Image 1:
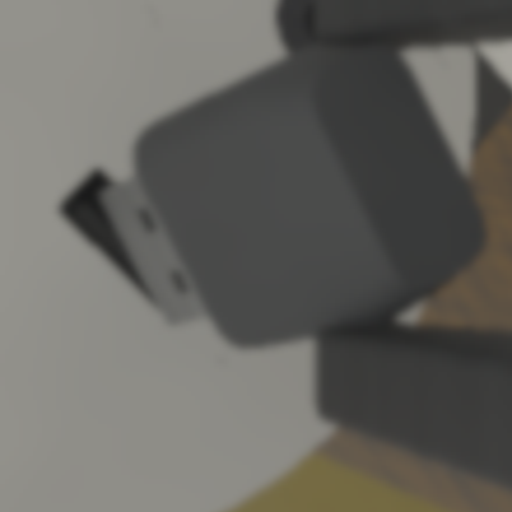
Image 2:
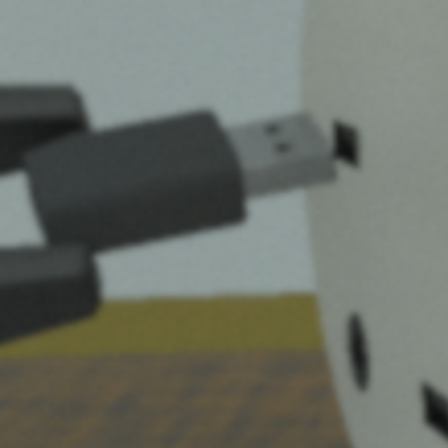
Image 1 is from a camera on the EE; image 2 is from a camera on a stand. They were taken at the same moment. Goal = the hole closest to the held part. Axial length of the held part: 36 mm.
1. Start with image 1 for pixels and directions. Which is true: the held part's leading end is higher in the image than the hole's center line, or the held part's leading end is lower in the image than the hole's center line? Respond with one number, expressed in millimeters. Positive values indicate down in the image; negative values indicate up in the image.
+1
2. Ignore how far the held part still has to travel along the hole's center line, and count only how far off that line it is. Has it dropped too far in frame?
Yes
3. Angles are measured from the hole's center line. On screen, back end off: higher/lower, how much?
Higher, 2°
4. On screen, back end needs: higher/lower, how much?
Lower, 2°
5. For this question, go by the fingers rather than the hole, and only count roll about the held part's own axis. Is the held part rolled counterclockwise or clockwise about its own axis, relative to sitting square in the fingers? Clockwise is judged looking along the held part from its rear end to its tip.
Counterclockwise
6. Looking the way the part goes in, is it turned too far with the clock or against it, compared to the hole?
With it
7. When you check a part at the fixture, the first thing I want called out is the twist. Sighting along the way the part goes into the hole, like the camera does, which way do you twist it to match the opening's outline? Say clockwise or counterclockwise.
counterclockwise
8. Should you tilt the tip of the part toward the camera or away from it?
away
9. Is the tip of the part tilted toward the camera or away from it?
toward
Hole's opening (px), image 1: [132, 240]
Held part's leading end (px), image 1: [155, 248]
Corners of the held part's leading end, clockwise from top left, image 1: [97, 193], [142, 169], [211, 301], [167, 328]
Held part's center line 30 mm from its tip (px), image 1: [351, 183]
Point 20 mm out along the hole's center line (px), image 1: [224, 216]
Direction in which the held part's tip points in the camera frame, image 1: [-0.53, 0.17, 0.83]
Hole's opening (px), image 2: [346, 144]
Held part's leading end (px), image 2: [323, 145]
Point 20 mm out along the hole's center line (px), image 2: [187, 158]
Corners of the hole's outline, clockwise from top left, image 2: [332, 118], [358, 129], [360, 171], [334, 158]
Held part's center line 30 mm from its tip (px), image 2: [84, 193]
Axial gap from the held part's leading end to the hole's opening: 3 mm
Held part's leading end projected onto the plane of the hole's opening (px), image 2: [343, 143]
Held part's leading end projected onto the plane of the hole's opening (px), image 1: [144, 251]
